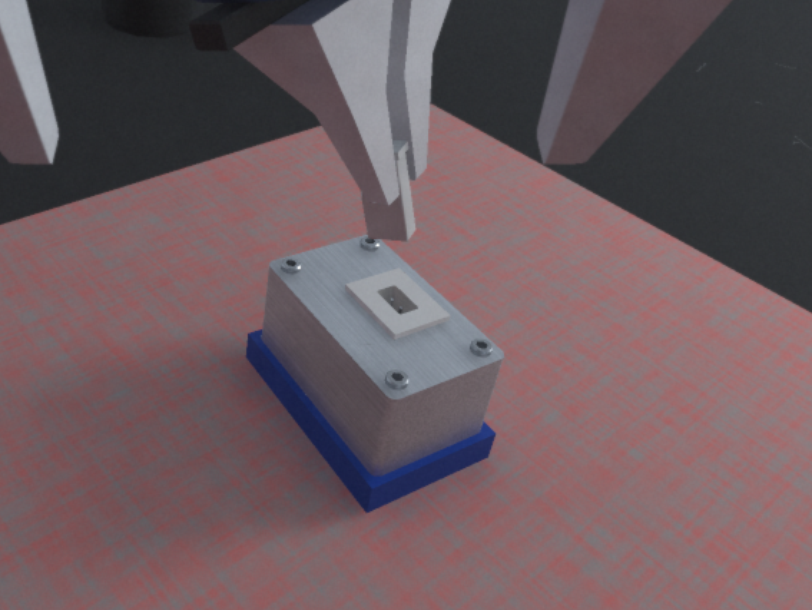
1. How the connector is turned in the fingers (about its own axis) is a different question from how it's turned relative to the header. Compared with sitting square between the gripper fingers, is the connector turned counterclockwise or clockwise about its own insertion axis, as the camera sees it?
Counterclockwise
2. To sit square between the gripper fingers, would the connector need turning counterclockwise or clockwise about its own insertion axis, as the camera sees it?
Clockwise
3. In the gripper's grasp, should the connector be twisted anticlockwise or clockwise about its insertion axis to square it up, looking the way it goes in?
Clockwise
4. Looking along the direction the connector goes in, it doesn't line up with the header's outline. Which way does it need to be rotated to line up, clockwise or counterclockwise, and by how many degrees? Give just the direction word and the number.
clockwise 32.7
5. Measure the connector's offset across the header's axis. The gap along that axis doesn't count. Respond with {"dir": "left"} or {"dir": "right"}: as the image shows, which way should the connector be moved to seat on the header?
{"dir": "right"}
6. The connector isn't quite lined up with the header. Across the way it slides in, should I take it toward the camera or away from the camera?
away
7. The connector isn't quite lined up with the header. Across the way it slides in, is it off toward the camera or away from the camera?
toward
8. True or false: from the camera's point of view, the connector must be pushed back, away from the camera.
True
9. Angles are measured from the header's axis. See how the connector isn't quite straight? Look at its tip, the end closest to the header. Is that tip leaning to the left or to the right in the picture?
Right
